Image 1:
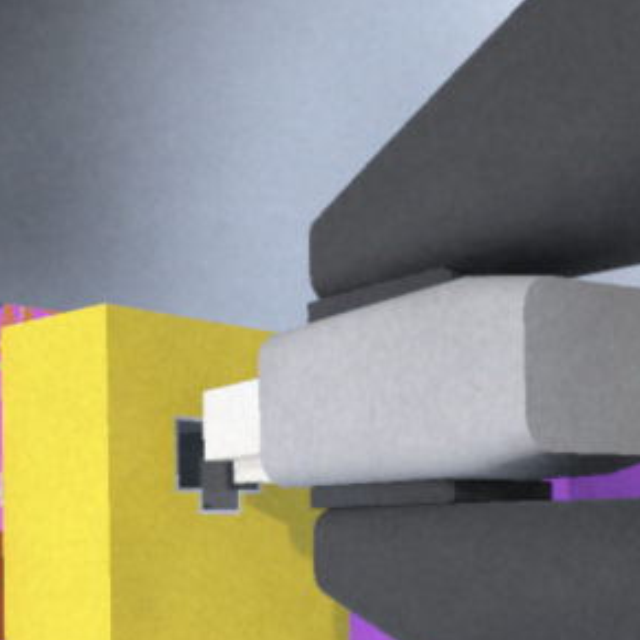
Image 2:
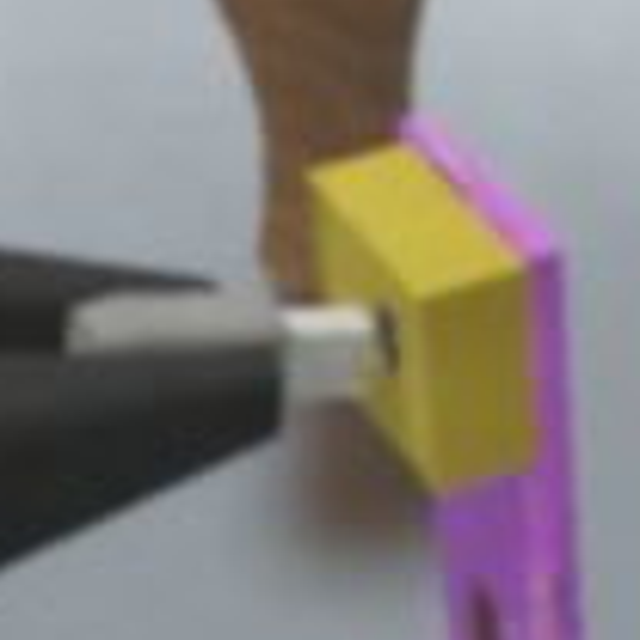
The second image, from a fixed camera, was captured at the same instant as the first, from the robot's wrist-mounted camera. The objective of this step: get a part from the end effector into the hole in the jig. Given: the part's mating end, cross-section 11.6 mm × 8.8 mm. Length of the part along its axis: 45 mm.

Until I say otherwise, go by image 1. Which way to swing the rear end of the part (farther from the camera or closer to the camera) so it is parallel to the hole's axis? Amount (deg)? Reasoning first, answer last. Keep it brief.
If it were straight, the part would be seen about 47° from end-on
It's seen about 31° from end-on
Its rear end leans 47 - 31 = 16° closer to the camera, so its tip points farther from the camera
Answer: 16° farther
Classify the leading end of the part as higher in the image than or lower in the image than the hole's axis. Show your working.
Tip at (254, 428), hole at (219, 456)
Gap along the axis ≈ 6.0 mm
Pushed straight in, it lands at (212, 432)
Its miss has a component of 24.4 px up in the image
Scale that way ≈ 9.61 px/mm
Offset = 24.4 / 9.61 = 2.5 mm
Answer: Higher
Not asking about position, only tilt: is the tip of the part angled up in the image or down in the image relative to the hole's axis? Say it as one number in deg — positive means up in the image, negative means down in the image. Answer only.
-2
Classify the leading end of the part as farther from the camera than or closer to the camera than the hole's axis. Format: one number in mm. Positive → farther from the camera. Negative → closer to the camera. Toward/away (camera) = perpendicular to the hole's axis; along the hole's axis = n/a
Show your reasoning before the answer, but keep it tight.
Image 1: tip at (254, 428), hole at (219, 456)
Image 2: tip at (359, 351), hole at (389, 338)
Let g be the gap along the axis, d the offset away from image 1's camera, and s the offset downward in image 1
s ≈ -2.5 mm
In image 1 it looks 3.7 mm out along the axis: 0.71 g + 0.7 d + 0.01 s = 3.7
In image 2 it looks 0.6 mm across the axis (down is positive): 0.88 d - 0.48 s = 0.6
Solving: g = 5.9 mm, d = -0.7 mm
Answer: -0.7
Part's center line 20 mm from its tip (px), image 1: (375, 407)
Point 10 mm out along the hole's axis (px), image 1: (291, 450)
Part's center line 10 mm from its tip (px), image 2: (299, 355)
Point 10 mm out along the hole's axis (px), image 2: (330, 357)
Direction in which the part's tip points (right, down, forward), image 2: [0.92, -0.09, 0.39]
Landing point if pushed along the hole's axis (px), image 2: (395, 340)
